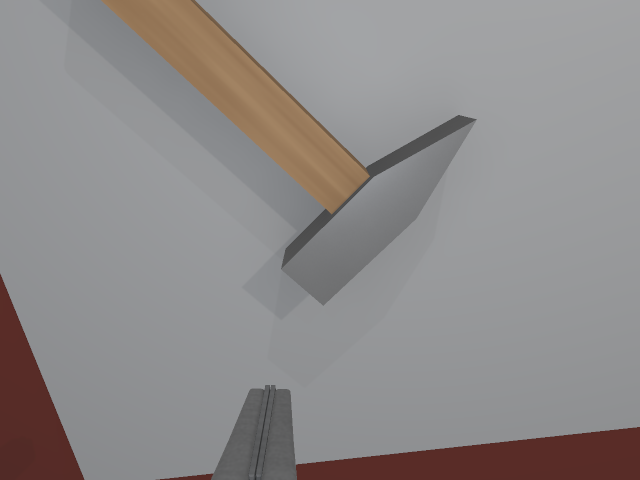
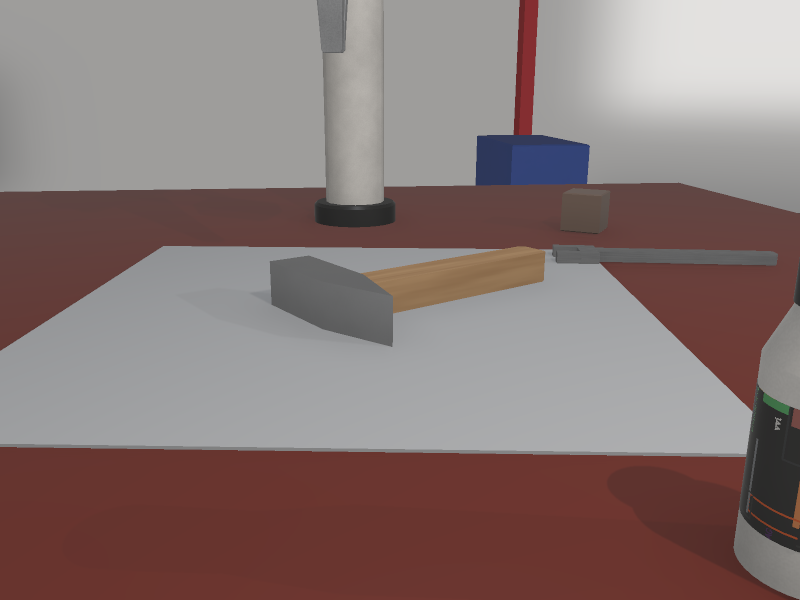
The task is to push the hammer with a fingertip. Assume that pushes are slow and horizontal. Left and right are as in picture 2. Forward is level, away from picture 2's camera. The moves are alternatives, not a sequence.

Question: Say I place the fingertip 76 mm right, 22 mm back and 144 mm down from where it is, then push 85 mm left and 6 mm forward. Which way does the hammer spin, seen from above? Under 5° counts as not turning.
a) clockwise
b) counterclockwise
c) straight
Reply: b

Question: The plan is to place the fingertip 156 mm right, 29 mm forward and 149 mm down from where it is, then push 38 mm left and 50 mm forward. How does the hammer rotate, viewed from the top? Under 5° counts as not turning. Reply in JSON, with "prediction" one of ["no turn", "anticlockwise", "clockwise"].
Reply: {"prediction": "anticlockwise"}

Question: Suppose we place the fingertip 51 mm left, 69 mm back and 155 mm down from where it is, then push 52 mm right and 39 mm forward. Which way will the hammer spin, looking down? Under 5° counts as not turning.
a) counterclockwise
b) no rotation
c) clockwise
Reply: b

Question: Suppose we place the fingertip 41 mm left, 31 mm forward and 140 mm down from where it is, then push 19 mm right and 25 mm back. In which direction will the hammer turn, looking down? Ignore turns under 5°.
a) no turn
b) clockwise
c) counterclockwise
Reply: a

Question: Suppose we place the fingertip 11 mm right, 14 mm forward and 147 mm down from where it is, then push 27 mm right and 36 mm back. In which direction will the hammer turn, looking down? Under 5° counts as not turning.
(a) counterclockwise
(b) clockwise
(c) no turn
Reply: b

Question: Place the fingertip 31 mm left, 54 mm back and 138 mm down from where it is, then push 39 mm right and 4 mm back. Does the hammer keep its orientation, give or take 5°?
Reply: No.

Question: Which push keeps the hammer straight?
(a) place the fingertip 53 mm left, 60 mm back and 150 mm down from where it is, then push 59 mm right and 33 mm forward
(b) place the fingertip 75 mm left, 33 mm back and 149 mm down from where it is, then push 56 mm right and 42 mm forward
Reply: (a)
